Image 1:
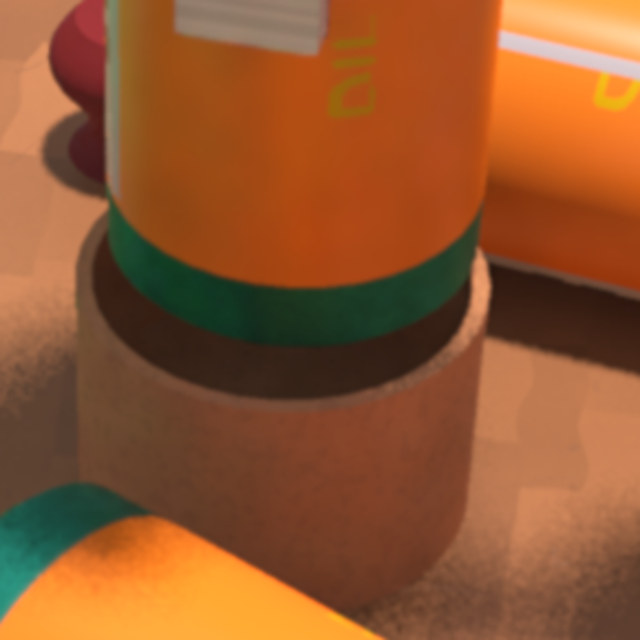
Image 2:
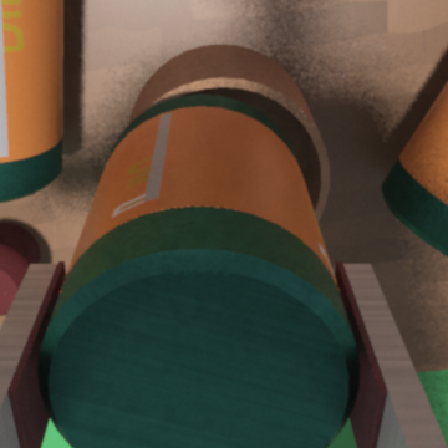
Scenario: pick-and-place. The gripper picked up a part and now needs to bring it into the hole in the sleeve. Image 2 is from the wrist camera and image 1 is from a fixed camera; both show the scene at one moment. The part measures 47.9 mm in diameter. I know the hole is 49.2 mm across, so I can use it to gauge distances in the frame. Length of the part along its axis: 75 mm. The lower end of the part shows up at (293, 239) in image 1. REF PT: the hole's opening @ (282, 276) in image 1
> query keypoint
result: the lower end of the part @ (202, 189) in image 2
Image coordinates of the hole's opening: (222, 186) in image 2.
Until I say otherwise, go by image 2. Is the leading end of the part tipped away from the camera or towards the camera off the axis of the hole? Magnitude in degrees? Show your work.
If it were straight, the part would be seen about 24° from end-on
It's seen about 24° from end-on
Its back end leans 24 - 24 = 0°
Answer: 0°
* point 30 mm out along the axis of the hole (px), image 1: (290, 81)
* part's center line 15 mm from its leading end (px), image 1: (297, 143)
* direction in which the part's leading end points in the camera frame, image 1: [-0.04, 0.71, 0.70]
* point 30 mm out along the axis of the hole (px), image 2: (225, 244)
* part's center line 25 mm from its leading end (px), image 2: (201, 237)
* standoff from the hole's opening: 2.4 mm
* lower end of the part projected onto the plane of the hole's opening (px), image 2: (202, 185)
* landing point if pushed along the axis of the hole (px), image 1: (292, 253)
